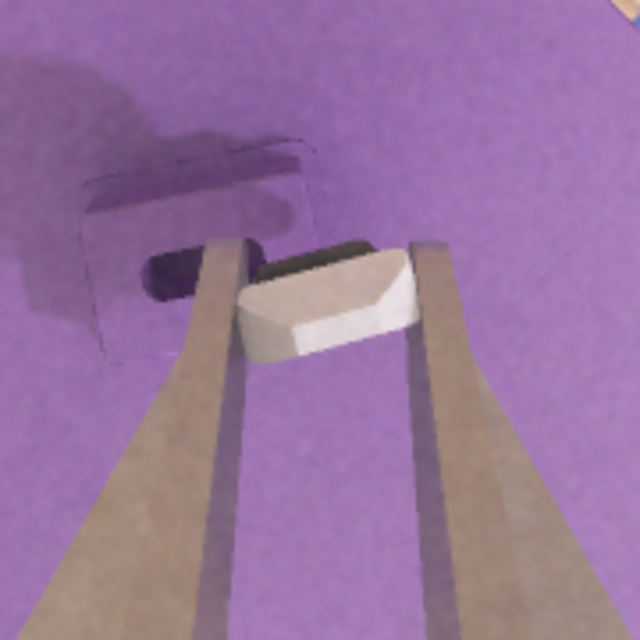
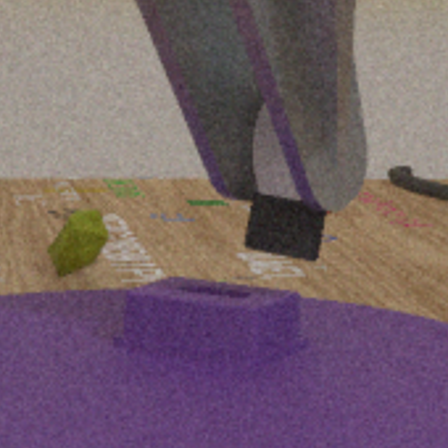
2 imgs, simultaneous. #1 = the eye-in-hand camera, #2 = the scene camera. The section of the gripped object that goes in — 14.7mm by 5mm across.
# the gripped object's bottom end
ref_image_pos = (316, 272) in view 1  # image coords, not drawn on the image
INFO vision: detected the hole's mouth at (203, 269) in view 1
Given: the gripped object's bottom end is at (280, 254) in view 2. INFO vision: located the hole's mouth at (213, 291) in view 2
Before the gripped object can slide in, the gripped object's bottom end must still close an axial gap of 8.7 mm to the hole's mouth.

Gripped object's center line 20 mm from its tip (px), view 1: (326, 299)
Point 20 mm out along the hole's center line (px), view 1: (186, 333)
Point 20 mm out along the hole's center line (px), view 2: (216, 188)
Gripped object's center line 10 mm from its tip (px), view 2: (289, 202)
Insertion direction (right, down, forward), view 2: [-0.04, 0.99, 0.15]
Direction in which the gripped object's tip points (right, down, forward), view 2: [-0.18, 0.98, 0.00]
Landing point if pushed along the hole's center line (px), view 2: (278, 300)
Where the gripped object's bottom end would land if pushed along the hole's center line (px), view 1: (315, 248)

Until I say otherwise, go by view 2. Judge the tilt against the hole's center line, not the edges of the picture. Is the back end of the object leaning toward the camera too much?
No

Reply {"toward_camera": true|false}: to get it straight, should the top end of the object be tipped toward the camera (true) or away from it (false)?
{"toward_camera": true}

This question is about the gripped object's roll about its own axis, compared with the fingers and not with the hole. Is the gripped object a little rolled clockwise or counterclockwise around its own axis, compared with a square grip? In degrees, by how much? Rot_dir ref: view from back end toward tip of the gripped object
14.6° counterclockwise

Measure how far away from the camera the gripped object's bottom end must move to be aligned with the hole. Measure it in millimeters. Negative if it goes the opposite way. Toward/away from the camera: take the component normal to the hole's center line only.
7

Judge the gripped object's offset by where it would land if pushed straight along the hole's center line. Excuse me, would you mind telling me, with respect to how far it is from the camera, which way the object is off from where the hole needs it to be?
Too near the camera

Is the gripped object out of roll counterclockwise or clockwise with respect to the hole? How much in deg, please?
2.4° counterclockwise

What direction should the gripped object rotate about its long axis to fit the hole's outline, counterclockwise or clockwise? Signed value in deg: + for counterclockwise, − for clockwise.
-2.4

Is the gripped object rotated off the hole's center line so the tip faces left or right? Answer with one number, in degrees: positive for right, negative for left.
-8.8

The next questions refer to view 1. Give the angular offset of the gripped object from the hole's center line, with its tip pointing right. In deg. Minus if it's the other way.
-0.7

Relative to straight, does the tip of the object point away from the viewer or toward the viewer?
away

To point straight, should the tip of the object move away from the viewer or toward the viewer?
toward
